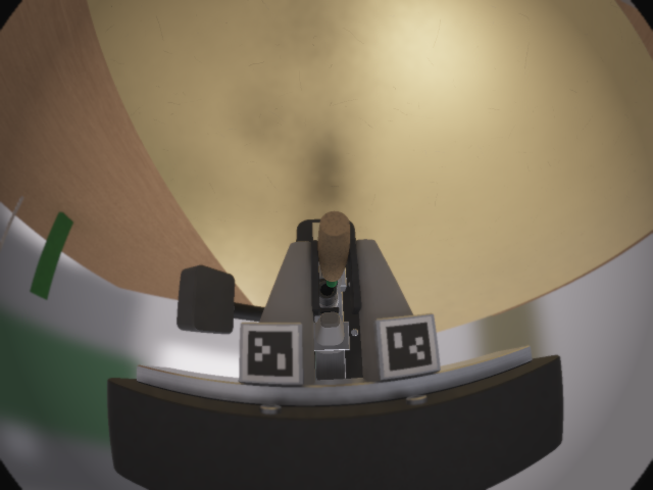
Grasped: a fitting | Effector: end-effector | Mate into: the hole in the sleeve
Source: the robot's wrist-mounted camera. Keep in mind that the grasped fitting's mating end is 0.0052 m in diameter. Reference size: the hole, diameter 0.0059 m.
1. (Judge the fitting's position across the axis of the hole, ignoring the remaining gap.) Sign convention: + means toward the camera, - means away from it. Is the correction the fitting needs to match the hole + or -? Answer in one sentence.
The correction is +.

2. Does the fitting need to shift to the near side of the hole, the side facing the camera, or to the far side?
near

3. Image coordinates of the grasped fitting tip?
[331, 282]

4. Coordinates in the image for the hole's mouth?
[326, 289]

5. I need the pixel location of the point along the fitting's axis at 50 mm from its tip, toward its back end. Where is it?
[334, 224]

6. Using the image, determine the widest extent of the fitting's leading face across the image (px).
11 px

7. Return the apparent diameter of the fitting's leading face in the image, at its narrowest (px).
10 px

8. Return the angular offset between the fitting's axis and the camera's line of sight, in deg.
18.6 degrees

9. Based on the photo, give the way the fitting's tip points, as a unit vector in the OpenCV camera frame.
[0.00, 0.46, 0.89]

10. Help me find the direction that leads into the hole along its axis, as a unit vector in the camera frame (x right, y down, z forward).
[0.00, 0.46, 0.89]

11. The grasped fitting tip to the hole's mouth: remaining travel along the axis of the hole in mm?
0.8 mm

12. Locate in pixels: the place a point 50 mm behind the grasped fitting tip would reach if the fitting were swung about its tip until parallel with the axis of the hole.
[334, 224]

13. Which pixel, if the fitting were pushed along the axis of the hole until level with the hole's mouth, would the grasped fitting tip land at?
[331, 282]
